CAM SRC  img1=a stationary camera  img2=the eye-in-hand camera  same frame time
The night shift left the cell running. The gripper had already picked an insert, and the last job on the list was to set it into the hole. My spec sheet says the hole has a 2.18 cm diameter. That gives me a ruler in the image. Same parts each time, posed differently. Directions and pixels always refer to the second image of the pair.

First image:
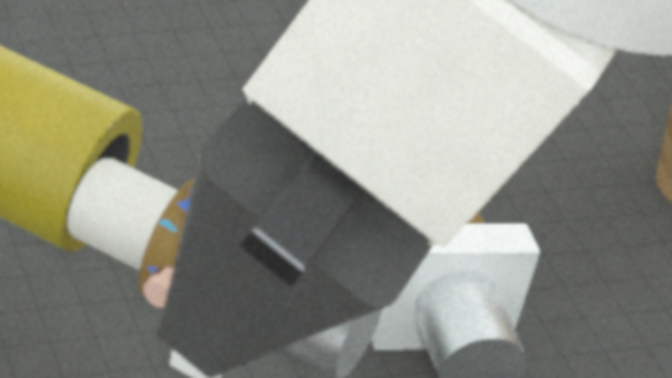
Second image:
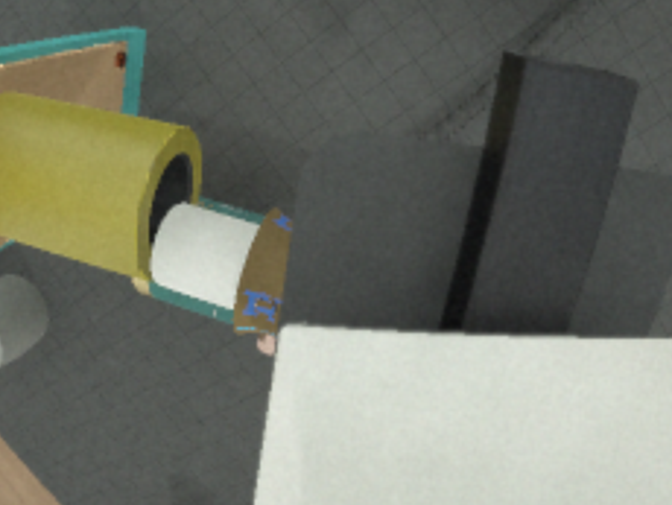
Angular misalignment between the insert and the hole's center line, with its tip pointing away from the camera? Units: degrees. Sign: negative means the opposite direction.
1
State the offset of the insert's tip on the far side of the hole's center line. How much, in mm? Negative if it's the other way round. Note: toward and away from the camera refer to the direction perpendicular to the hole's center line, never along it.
2

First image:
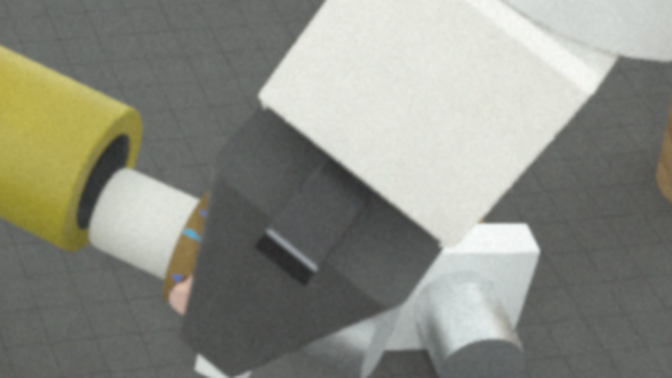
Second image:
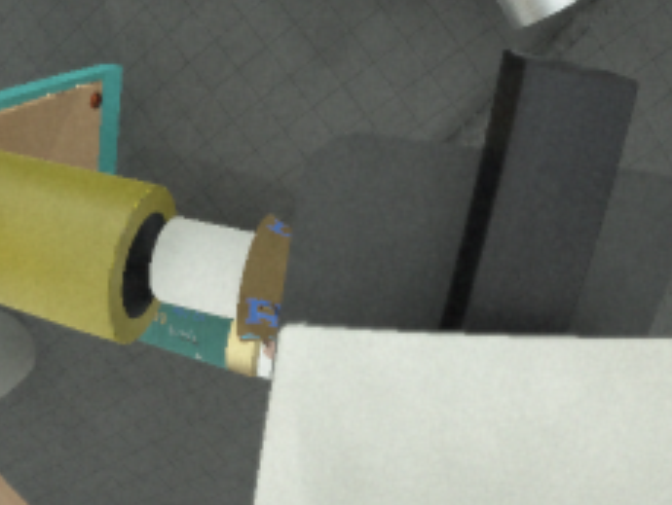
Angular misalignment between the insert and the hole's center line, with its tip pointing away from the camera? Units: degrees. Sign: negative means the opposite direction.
1
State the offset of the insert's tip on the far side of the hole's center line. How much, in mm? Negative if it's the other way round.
5
